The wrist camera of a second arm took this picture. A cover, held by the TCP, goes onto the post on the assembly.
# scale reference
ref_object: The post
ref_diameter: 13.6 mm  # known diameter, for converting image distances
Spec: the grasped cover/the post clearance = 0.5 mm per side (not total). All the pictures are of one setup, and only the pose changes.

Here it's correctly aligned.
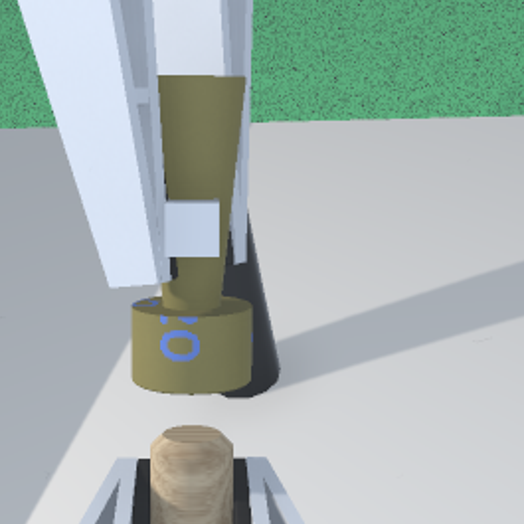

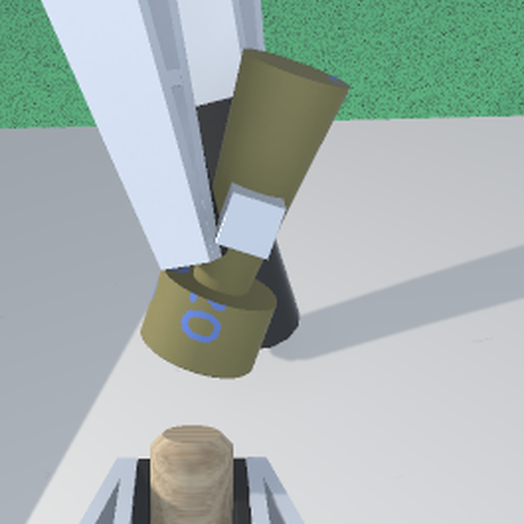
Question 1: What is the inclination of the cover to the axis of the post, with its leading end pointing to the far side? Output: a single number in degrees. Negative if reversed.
10.6

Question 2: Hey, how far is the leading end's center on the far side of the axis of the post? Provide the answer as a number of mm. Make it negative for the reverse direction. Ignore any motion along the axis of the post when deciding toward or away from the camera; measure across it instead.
2.3
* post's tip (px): (191, 433)
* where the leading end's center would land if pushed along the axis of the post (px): (196, 429)
